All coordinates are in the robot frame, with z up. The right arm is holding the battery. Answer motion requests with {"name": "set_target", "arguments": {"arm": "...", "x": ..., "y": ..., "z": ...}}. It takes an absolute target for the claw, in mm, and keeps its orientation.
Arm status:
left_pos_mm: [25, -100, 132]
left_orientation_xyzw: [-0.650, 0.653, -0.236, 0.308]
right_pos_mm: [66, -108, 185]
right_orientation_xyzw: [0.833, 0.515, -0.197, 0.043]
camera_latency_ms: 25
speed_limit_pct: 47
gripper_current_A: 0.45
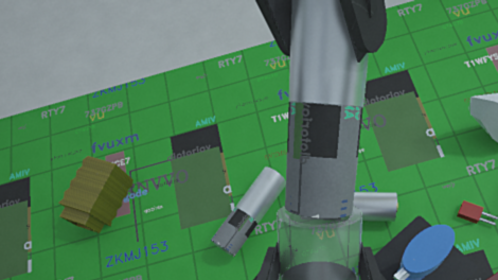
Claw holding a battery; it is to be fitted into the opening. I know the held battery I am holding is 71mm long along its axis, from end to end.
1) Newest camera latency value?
25 ms
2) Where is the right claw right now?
[66, -108, 185]
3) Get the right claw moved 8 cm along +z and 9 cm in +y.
{"name": "set_target", "arguments": {"arm": "right", "x": 66, "y": -18, "z": 265}}
